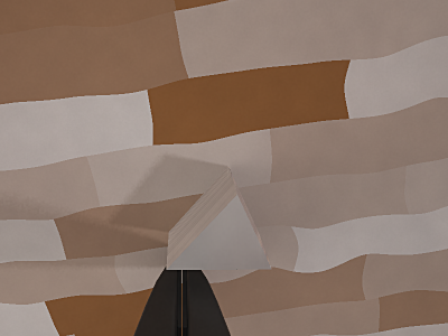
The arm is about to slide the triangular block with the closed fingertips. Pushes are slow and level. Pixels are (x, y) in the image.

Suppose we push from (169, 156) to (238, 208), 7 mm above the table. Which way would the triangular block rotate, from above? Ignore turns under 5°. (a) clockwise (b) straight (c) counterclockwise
a
